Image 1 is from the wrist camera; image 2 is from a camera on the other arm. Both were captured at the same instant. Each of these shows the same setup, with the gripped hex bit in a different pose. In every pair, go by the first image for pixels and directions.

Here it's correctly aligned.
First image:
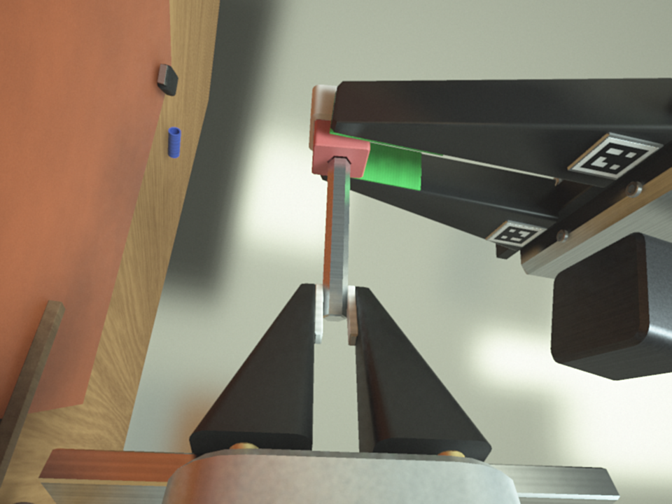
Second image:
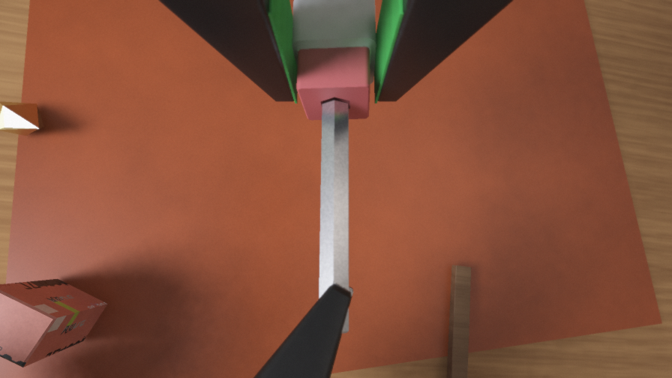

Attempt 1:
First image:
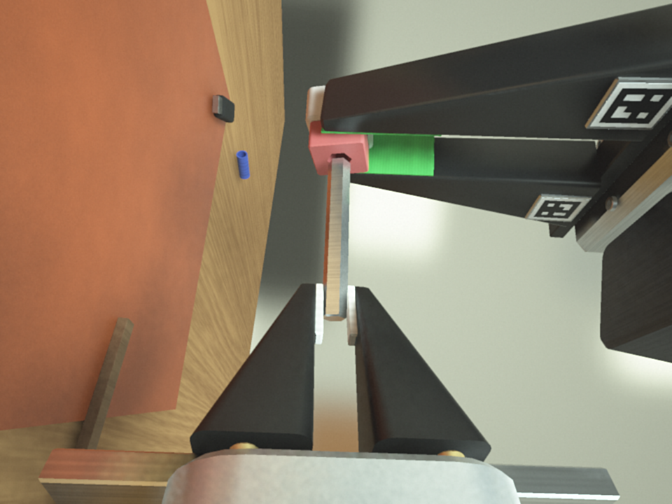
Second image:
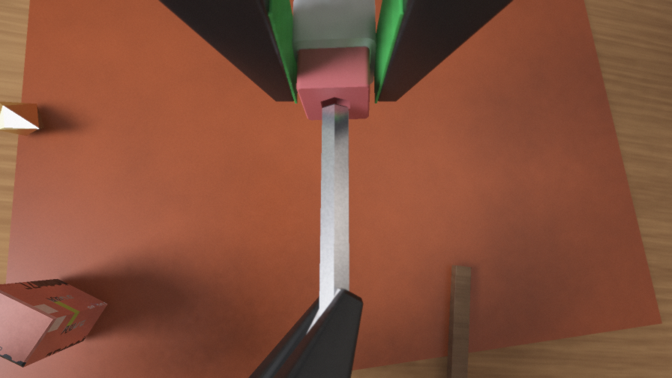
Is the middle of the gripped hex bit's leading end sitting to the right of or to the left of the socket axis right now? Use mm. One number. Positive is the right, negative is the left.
-0.1

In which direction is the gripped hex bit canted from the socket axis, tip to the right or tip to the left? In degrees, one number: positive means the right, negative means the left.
0
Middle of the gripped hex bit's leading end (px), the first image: [339, 163]

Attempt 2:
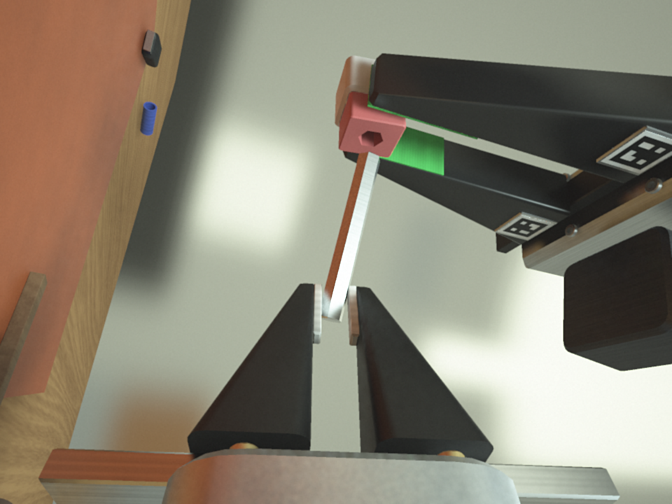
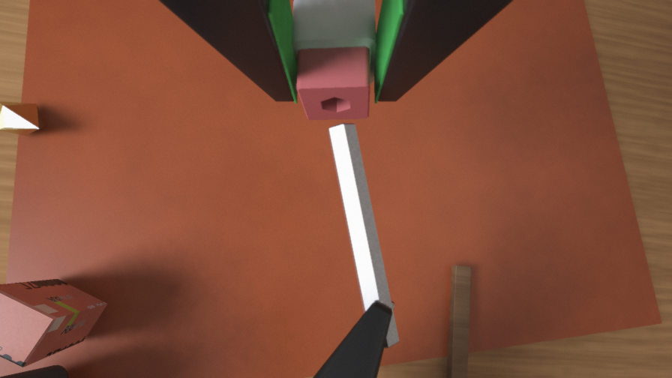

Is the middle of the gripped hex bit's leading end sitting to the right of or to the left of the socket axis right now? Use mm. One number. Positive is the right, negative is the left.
-0.3

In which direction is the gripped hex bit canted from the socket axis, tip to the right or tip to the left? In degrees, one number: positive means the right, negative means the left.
13
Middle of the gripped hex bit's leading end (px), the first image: [369, 156]

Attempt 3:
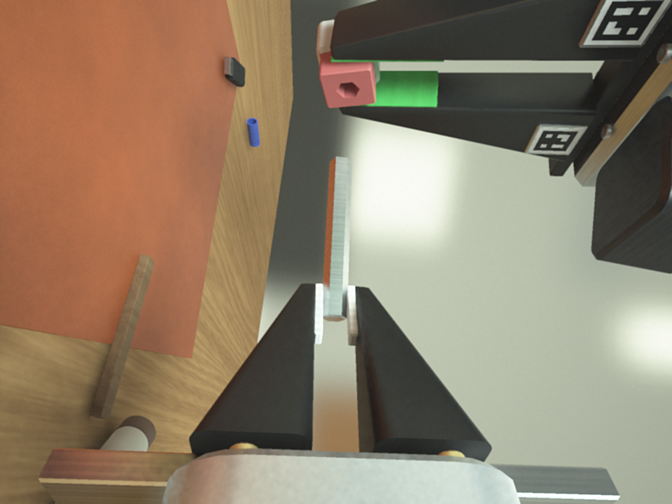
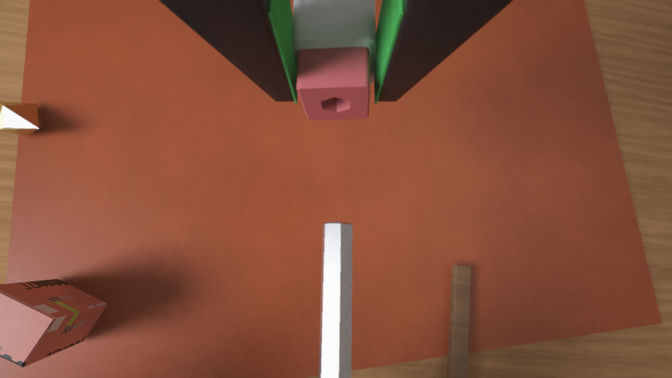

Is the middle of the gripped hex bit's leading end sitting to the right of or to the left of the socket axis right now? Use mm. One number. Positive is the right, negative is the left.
-1.5

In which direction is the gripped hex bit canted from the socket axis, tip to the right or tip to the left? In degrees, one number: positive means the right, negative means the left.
0
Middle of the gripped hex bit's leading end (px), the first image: [340, 161]
